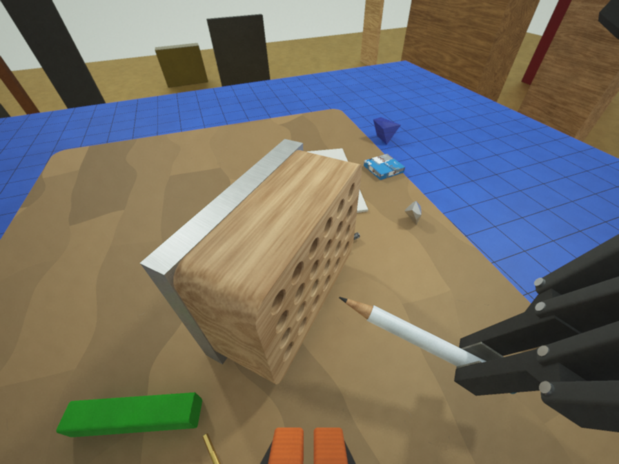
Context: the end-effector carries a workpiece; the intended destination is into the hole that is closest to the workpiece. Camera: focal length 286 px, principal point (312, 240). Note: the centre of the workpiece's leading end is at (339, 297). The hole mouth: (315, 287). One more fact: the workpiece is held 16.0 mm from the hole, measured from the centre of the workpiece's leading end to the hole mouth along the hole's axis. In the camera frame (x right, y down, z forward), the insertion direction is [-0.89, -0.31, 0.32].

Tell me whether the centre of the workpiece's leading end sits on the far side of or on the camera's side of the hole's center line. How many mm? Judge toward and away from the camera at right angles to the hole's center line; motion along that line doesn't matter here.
Can't tell exactly from this view: somewhere between 2 mm to the camera's side and 9 mm to the far side. I'd look again from closer, or from another side.

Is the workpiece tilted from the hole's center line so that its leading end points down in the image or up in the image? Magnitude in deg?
Up, 4.7°

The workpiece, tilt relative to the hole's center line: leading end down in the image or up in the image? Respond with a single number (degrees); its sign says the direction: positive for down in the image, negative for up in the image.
-4.7

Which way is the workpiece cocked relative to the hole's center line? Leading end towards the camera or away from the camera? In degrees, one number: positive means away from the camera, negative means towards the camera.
-10.6

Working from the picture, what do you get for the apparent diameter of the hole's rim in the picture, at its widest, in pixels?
18 px

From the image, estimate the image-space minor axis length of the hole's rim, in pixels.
5 px

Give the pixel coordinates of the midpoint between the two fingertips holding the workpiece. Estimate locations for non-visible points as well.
(467, 365)

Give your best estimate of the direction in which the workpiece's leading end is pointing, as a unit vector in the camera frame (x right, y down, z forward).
[-0.89, -0.42, 0.16]

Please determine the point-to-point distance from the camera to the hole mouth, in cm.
17.9 cm

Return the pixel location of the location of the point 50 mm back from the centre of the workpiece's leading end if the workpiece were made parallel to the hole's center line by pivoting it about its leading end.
(424, 331)

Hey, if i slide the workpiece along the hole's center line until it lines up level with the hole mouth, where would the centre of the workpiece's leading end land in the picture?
(315, 287)
